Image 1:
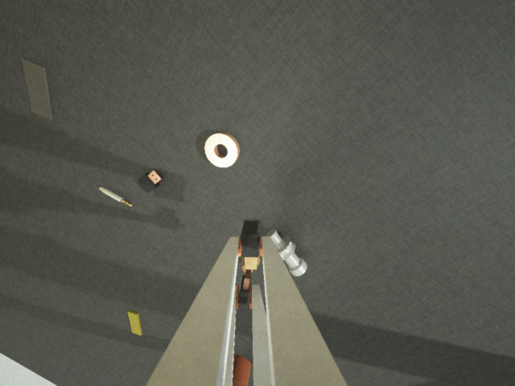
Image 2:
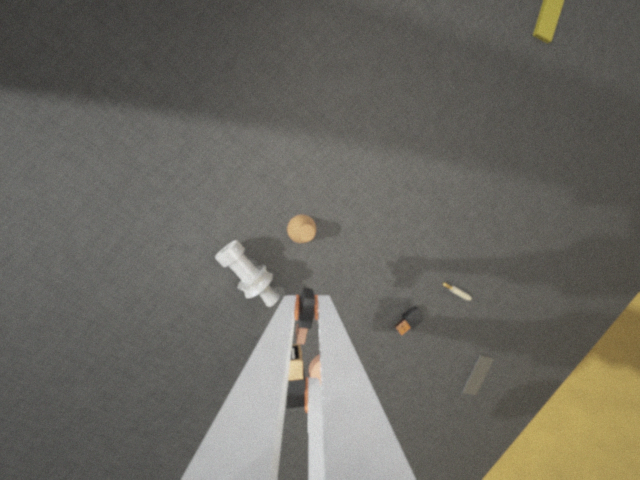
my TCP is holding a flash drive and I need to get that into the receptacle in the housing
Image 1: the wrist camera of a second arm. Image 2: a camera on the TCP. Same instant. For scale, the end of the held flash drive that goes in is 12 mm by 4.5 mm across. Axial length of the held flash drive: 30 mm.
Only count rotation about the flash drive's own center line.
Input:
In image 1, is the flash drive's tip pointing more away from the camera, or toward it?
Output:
toward

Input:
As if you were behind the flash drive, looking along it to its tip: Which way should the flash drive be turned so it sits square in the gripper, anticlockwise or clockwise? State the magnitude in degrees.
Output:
clockwise, 7°

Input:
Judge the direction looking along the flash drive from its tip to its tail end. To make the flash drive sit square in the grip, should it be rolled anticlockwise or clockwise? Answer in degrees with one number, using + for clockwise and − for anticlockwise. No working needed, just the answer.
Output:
-7
